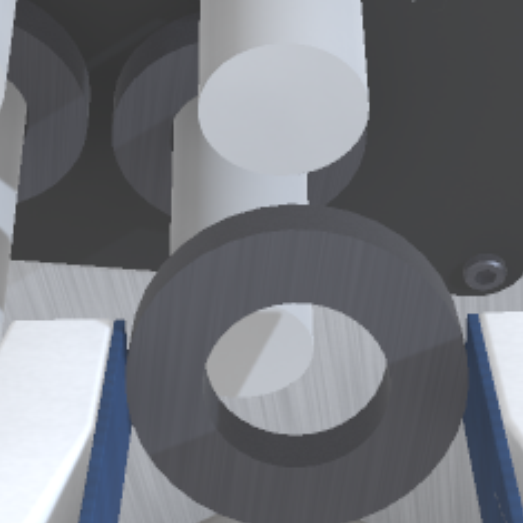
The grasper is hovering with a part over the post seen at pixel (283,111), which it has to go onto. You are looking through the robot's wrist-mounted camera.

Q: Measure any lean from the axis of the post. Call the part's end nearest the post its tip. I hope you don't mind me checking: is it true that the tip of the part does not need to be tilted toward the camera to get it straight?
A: No
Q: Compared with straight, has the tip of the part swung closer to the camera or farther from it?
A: farther
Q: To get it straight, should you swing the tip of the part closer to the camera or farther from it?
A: closer
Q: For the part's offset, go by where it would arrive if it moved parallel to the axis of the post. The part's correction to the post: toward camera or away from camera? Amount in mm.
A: Toward camera, 12.6 mm.
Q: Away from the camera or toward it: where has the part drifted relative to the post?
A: Away from it
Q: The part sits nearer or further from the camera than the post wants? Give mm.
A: Further, 12.6 mm.
